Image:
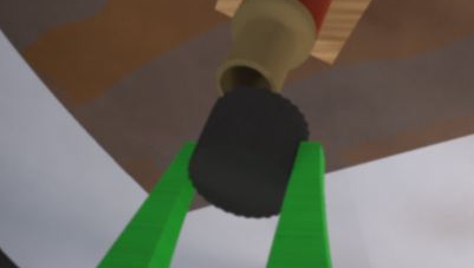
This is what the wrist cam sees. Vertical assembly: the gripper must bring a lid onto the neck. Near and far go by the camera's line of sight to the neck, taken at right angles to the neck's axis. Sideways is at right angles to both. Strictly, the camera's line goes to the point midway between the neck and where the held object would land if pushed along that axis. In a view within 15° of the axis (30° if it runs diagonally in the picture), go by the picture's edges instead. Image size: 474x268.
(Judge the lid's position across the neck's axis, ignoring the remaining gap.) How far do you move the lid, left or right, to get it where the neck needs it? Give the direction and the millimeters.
7 mm left
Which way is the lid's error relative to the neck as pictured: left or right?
Right
